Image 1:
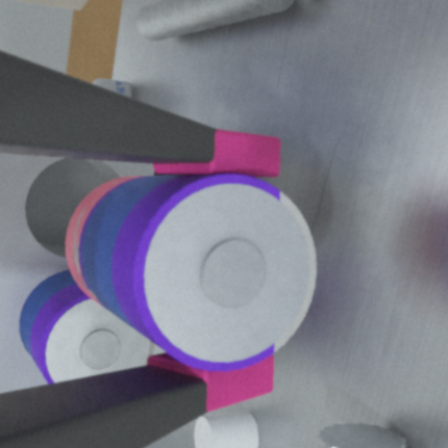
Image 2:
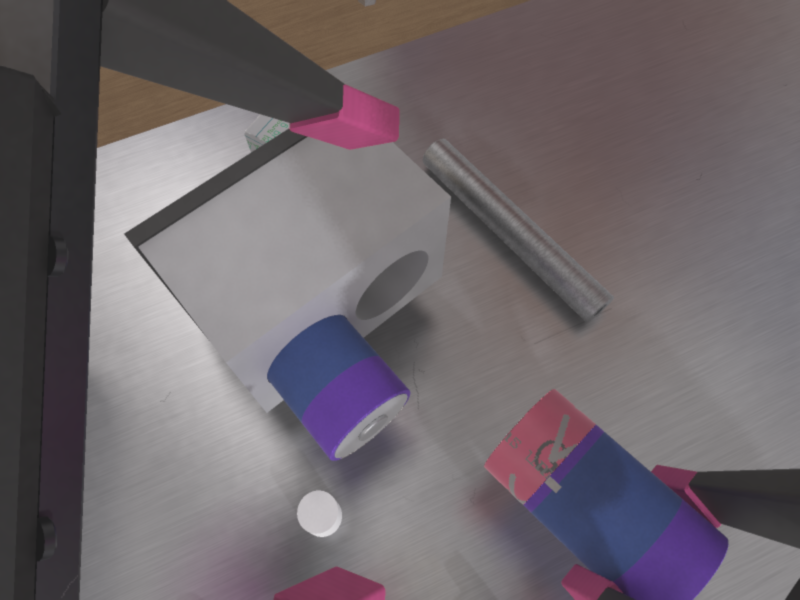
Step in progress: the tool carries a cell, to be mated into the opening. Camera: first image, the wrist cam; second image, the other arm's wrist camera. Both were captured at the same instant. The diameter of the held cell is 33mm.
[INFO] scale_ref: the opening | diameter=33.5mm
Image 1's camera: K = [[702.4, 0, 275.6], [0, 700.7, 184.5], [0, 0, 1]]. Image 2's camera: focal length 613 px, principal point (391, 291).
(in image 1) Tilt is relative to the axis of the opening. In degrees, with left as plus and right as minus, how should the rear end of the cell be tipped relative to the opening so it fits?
-2°
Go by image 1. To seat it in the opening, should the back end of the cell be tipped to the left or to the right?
right
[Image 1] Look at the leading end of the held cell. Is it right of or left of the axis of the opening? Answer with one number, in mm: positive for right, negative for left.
-1.6
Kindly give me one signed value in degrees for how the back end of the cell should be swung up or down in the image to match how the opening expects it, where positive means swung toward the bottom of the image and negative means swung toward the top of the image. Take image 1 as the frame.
+4°
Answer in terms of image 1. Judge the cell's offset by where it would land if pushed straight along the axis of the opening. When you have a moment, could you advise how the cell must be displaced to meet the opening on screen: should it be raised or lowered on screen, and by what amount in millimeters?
Raised, 2.0 mm
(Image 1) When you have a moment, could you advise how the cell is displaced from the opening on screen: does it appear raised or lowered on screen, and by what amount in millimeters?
Lowered, 2.0 mm
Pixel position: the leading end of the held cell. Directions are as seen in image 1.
(134, 243)
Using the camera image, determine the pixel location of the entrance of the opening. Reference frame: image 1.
(79, 207)
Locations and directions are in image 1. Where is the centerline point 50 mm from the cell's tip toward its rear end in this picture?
(208, 265)
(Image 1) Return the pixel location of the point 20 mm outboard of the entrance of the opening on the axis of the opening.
(94, 214)
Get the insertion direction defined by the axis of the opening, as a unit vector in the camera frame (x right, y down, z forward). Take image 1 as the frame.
[-0.48, -0.08, 0.87]
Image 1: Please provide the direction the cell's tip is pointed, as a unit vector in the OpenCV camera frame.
[-0.45, -0.01, 0.90]
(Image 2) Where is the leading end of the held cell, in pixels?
(518, 427)
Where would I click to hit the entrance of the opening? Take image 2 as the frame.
(392, 286)
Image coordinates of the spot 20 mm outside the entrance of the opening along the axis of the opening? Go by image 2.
(430, 326)
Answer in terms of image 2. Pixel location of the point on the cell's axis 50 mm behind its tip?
(654, 551)
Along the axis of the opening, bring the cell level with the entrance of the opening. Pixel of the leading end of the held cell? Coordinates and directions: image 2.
(388, 287)
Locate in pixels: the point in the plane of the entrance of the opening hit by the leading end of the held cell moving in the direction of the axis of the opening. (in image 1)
(74, 214)
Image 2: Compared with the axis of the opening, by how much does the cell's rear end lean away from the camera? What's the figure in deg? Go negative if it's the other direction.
-1
